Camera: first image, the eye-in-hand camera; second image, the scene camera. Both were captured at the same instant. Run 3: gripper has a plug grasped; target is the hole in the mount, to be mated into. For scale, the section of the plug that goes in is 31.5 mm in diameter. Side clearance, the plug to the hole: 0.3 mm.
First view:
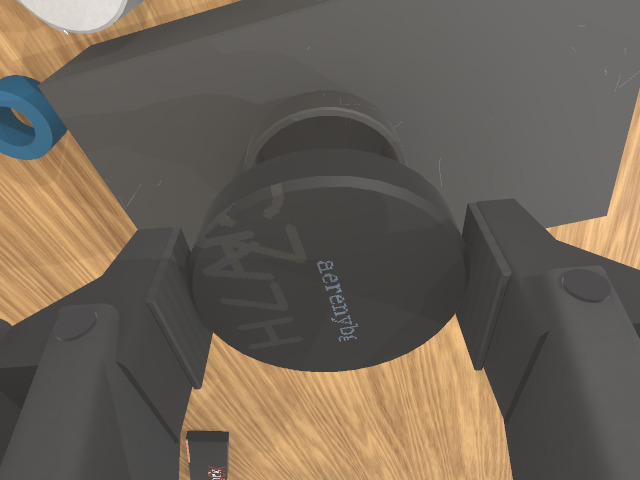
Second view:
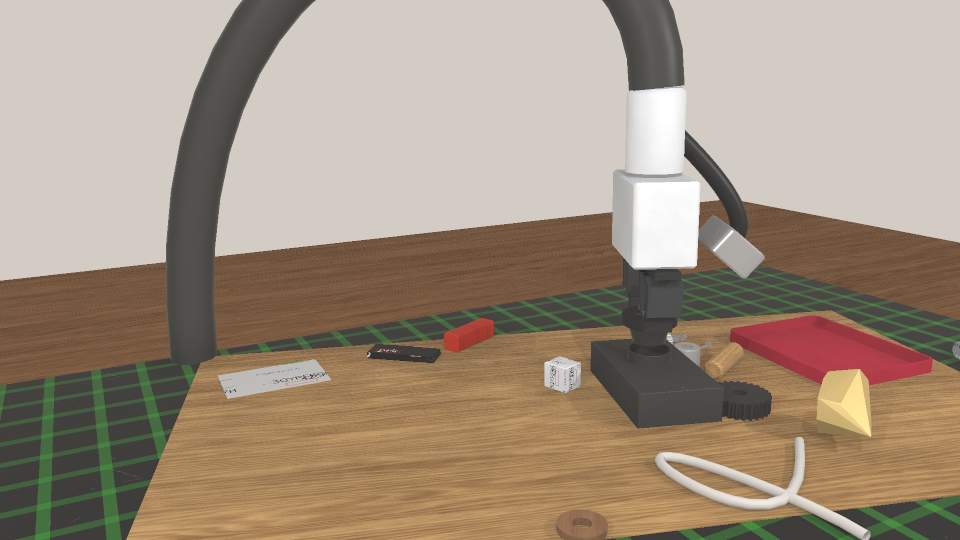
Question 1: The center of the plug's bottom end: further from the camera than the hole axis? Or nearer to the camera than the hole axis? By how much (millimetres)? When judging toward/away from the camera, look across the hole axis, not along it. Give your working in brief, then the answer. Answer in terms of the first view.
The first view: leading end at (324, 208), hole at (326, 188)
The second view: leading end at (648, 341), hole at (649, 348)
Let g be the gap along the axis, d the offset away from the first view's camera, and s the offset to the right in the first view
s ≈ -0.7 mm
In the first view it looks 4.0 mm out along the axis: 0.55 g + 0.83 d + 0.01 s = 4.0
In the second view it looks 5.8 mm out along the axis: 0.94 g - 0.07 d - 0.33 s = 5.8
Solving: g = 6.0 mm, d = 0.9 mm
So: Further, 0.9 mm

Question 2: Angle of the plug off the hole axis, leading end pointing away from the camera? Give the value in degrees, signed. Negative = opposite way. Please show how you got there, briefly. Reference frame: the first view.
Leading end at (324, 208)
20 mm back along its center line: (328, 281)
If it were straight, that would be at (330, 280)
The difference has a component of 0.6 px further from the camera
At about 4.23 px/mm, that's 0.6 / 4.23 = 0.1 mm
Its back end leans asin(0.1 / 20) = 0° that way
So: 0

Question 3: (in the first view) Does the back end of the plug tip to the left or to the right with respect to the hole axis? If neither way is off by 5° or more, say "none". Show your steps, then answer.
Leading end at (324, 208)
20 mm back along its center line: (328, 281)
If it were straight, that would be at (330, 280)
The difference has a component of 2.3 px to the left
At about 6.08 px/mm, that's 2.3 / 6.08 = 0.4 mm
Its back end leans asin(0.4 / 20) = 1° that way, so its leading end points to the right
So: none
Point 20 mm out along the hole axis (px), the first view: (332, 251)
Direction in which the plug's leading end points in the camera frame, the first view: [-0.02, -0.65, 0.76]
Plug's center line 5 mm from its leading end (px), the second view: (648, 335)
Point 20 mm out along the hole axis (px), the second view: (650, 325)
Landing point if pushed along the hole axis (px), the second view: (648, 348)
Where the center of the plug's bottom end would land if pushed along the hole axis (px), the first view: (323, 191)

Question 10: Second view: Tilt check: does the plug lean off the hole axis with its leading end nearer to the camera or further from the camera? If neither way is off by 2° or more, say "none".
none

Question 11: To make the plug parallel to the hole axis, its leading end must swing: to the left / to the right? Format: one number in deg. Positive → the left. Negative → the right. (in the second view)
1
